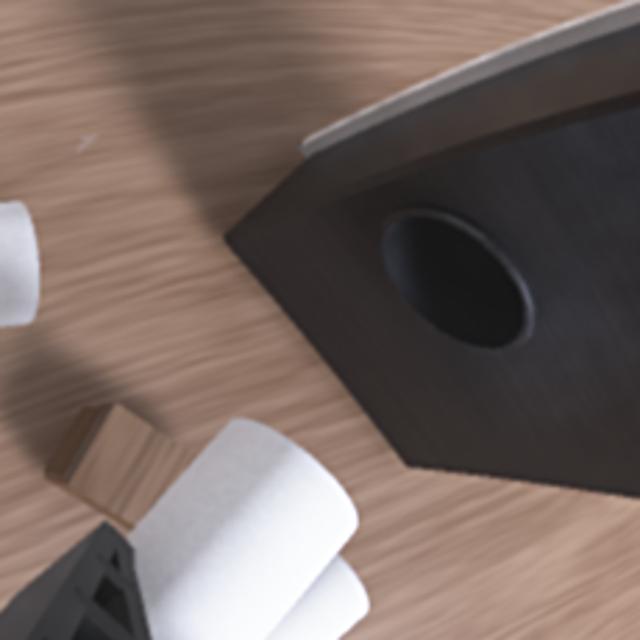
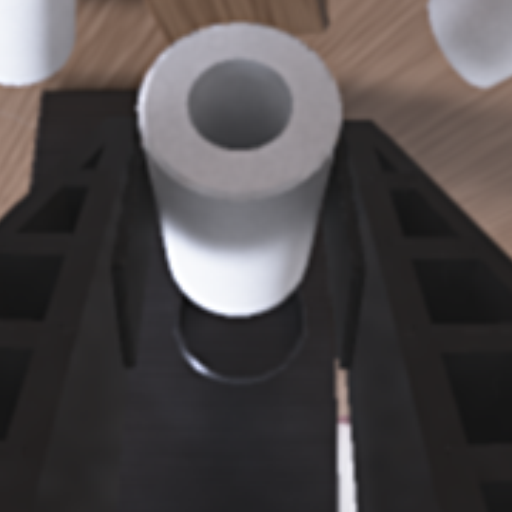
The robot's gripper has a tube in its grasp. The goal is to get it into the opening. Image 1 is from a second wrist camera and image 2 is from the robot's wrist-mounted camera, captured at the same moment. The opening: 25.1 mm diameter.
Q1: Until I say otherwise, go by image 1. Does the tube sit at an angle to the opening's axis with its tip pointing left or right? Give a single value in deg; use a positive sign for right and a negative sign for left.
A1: 0
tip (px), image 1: (290, 476)
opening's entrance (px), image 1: (451, 284)
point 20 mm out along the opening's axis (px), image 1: (377, 370)
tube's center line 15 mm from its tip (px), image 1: (218, 560)
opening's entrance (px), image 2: (241, 315)
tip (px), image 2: (238, 247)
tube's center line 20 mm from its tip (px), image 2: (238, 197)
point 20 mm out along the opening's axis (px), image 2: (241, 285)
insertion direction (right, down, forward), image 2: [-0.01, 0.41, 0.91]
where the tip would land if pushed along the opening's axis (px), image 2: (237, 315)
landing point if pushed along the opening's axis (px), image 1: (454, 288)
